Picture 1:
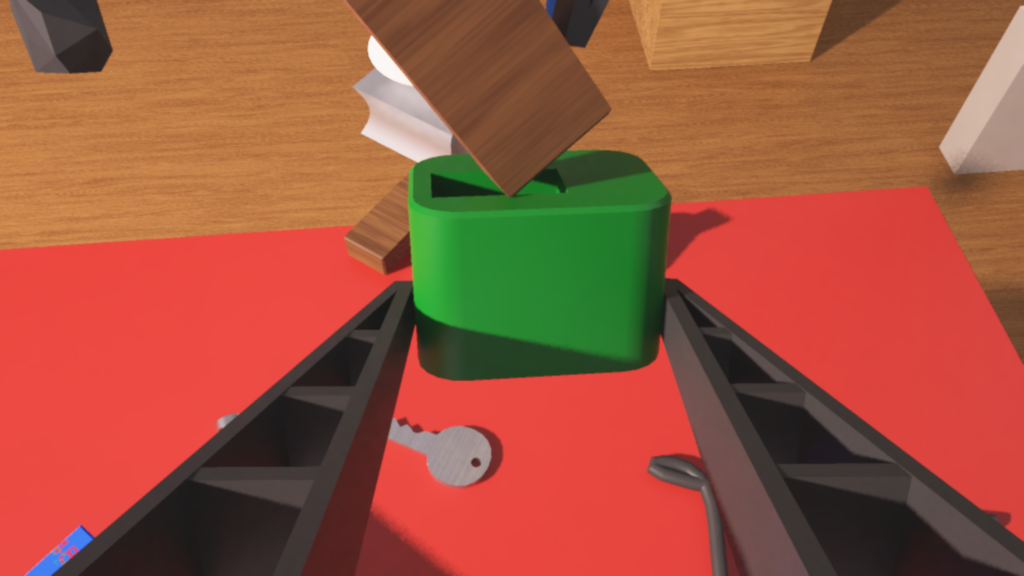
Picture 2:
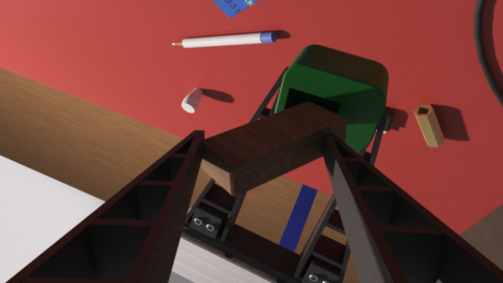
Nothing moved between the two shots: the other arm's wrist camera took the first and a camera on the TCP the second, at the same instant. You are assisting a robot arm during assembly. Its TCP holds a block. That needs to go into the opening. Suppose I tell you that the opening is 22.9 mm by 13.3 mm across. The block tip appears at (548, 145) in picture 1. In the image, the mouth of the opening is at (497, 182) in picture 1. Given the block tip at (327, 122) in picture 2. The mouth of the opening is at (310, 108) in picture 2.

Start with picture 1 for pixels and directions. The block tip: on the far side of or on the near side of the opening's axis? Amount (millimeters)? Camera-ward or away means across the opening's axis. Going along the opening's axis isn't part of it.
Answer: far side, 0.5 mm
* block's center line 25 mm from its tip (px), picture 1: (461, 29)
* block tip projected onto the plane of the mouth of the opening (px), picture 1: (548, 181)
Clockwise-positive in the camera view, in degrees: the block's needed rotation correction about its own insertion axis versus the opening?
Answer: 13°
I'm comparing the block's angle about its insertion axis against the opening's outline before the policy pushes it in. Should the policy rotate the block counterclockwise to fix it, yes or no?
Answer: No.
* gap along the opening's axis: 6.4 mm
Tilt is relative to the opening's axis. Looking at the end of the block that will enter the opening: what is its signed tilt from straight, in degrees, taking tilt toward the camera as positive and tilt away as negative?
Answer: -16°
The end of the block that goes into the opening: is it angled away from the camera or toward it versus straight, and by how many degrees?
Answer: Away from the camera, 16°
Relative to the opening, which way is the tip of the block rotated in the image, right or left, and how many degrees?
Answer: Right, 34 degrees
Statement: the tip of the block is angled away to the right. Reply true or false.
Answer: true
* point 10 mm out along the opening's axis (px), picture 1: (496, 125)
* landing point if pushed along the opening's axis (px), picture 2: (330, 116)
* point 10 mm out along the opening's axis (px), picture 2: (306, 118)
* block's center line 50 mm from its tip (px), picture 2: (227, 163)
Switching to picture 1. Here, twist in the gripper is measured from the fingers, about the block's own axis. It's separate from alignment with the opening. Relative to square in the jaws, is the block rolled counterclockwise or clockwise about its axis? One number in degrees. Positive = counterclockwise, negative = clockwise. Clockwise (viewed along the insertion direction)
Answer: 6
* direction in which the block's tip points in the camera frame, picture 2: [0.82, -0.32, 0.48]
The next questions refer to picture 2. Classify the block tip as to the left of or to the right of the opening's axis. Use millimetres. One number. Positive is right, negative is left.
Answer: 8.9
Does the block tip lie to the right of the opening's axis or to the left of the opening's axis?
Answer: right
